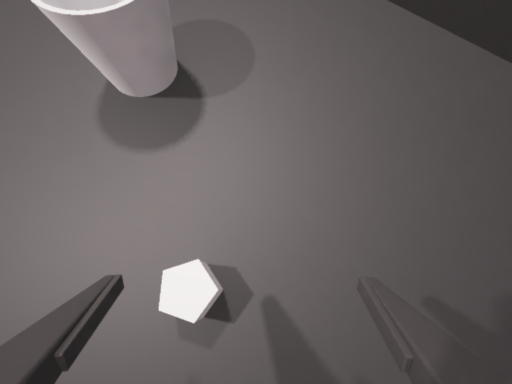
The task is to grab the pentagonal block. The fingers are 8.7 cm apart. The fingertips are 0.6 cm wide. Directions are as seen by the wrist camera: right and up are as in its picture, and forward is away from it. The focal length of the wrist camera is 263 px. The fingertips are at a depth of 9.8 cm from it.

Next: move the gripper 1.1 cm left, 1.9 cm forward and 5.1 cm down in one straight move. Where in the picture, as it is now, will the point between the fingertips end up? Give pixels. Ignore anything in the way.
(218, 382)

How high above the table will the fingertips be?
4.8 cm

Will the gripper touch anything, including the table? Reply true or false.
false
